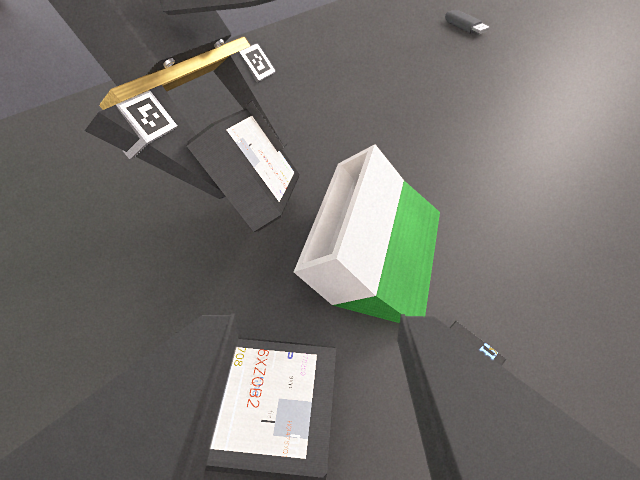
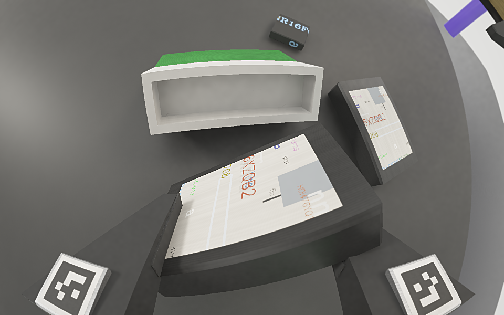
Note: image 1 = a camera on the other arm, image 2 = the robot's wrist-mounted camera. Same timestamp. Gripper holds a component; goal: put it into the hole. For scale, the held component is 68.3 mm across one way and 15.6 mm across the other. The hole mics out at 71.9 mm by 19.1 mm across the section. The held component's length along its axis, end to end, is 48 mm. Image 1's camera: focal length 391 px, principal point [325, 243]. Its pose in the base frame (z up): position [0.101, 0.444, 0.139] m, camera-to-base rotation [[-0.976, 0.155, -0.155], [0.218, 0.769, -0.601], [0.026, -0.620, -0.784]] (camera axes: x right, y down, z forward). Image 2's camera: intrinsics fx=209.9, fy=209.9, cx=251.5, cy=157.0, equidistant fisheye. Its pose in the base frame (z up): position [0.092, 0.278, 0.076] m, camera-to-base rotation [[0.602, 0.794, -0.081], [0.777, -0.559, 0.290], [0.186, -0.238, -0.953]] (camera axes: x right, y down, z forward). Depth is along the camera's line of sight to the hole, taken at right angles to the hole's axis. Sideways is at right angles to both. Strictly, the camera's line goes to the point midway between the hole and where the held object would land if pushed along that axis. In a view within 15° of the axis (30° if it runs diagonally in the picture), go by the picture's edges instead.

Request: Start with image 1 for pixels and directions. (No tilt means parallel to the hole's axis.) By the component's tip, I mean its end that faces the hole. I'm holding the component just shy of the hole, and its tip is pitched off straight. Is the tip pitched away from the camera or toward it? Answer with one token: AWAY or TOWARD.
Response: TOWARD
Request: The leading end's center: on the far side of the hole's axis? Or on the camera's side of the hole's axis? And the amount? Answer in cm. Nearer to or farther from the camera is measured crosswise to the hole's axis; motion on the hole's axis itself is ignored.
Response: 1.88 cm to the far side
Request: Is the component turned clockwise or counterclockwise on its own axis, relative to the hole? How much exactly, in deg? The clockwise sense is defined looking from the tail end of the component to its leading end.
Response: 26 deg counterclockwise
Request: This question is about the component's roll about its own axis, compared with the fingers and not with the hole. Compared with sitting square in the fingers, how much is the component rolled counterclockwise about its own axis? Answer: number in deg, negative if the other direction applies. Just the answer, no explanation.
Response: +26
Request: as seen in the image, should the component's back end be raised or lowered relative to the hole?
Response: it should be lowered.
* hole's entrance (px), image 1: [337, 203]
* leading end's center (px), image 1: [281, 201]
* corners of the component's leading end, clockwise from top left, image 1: [281, 189], [298, 177], [281, 217], [258, 231]
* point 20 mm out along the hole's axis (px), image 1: [311, 175]
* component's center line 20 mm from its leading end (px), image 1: [258, 169]
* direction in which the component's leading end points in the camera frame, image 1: [0.55, 0.77, 0.32]
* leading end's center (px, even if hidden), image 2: [247, 169]
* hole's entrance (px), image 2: [239, 96]
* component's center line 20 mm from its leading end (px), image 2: [246, 201]
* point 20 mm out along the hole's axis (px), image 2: [250, 109]
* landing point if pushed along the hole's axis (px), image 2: [240, 152]
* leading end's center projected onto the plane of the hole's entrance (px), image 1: [300, 219]
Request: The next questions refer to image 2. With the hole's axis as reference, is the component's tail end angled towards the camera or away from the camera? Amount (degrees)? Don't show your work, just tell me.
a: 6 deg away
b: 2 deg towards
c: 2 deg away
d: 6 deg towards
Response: d
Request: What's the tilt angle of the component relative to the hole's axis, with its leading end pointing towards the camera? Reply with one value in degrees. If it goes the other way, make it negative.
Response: -6
